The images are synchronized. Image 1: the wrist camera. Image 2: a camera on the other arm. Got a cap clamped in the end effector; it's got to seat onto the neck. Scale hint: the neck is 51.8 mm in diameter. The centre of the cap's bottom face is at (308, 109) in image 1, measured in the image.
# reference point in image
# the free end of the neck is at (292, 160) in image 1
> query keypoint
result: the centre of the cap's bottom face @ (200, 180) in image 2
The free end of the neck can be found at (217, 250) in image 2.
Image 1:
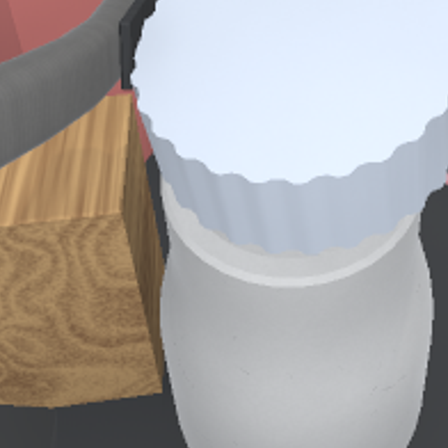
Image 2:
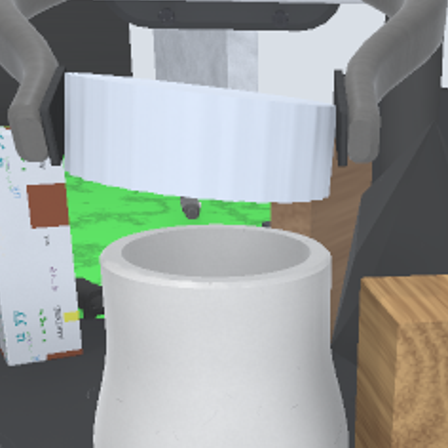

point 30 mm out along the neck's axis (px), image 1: (289, 47)
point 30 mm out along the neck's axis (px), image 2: (213, 112)
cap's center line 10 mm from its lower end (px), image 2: (203, 133)
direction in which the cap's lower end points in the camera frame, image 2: [-0.12, 0.94, 0.33]
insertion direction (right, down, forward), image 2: [-0.04, 0.91, 0.41]
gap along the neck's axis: 15.4 mm
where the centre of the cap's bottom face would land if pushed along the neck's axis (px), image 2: (203, 249)
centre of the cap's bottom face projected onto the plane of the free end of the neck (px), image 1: (309, 164)
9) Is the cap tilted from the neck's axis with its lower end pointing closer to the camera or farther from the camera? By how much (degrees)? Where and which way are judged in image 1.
4° farther
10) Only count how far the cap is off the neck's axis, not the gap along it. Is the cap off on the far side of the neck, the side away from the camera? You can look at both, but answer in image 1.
No
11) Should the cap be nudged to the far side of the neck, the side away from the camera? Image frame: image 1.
Yes
